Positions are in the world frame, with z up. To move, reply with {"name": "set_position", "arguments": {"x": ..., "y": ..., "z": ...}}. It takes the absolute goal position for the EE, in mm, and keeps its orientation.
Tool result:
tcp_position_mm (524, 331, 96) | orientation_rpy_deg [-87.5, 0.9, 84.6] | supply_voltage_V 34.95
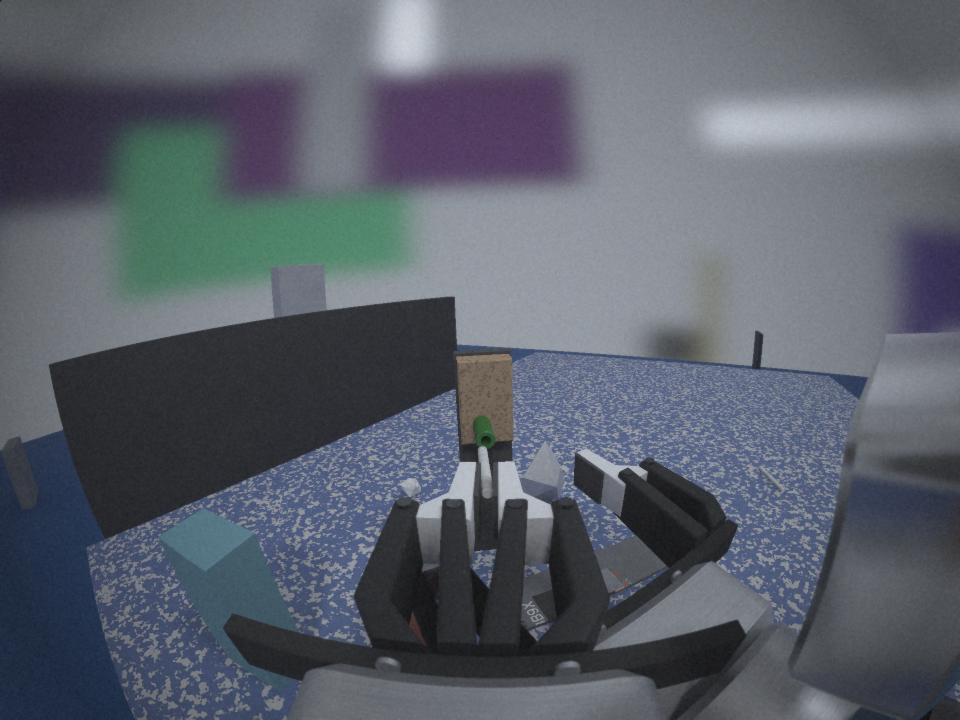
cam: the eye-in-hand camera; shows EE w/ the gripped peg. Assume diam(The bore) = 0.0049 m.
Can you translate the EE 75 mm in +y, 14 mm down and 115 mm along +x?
{"name": "set_position", "arguments": {"x": 639, "y": 406, "z": 82}}
